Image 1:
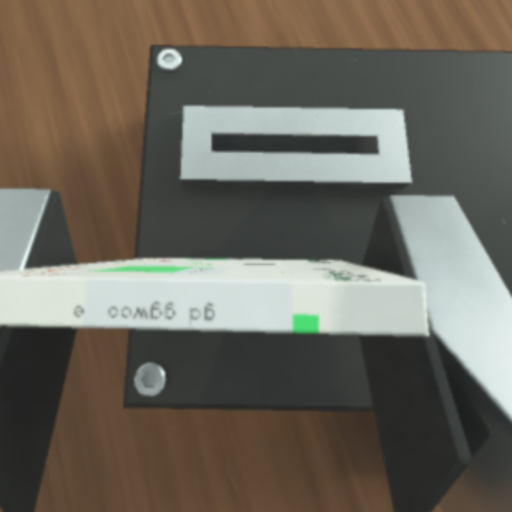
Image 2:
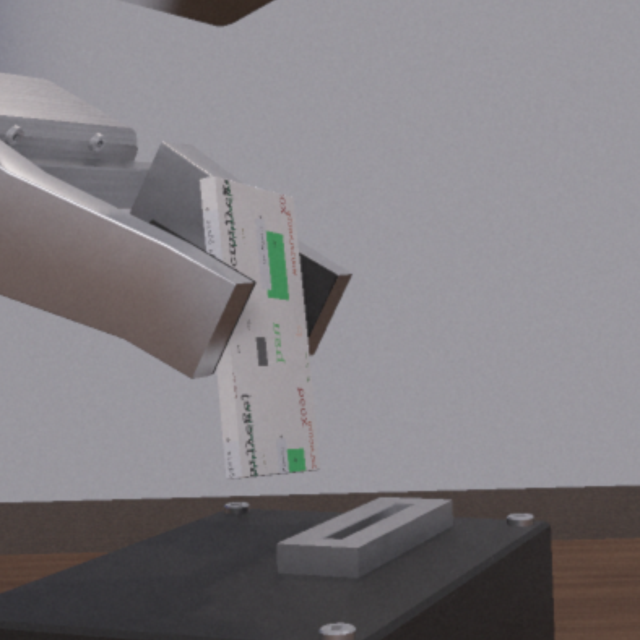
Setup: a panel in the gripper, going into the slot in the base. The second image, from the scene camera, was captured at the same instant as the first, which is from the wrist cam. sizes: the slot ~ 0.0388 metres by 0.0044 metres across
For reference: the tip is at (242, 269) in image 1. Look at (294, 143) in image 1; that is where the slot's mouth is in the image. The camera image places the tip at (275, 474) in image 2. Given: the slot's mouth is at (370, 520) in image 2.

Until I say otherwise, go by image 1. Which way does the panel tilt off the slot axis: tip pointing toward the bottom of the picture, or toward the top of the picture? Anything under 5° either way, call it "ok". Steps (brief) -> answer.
Tip at (242, 269)
50 mm back along its center line: (209, 288)
If it were straight, that would be at (260, 226)
The difference has a component of 60.6 px toward the bottom of the picture
At about 9.13 px/mm, that's 60.6 / 9.13 = 6.6 mm
Its back end leans asin(6.6 / 50) = 8° that way, so its tip points toward the top of the picture
Answer: up
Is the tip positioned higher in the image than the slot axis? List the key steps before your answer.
Tip at (242, 269), slot at (294, 143)
Gap along the axis ≈ 6.9 mm
Pushed straight in, it lands at (240, 272)
Its miss has a component of 129.3 px toward the bottom of the picture
Scale that way ≈ 4.49 px/mm
Offset = 129.3 / 4.49 = 28.8 mm
Answer: no
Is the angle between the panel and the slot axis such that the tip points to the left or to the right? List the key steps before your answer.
Tip at (242, 269)
50 mm back along its center line: (209, 288)
If it were straight, that would be at (260, 226)
The difference has a component of 51.2 px to the left
At about 8.86 px/mm, that's 51.2 / 8.86 = 5.8 mm
Its back end leans asin(5.8 / 50) = 7° that way, so its tip points to the right
Answer: right
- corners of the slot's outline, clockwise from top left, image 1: (211, 132), (377, 135), (379, 153), (210, 151)
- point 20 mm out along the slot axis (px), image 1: (307, 111)
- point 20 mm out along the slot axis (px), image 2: (367, 426)
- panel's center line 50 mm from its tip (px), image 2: (255, 260)
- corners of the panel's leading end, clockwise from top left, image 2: (226, 479), (242, 477), (320, 469), (306, 471)
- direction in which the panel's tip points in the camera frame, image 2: [0.12, 0.98, -0.19]
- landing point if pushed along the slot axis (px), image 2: (276, 504)
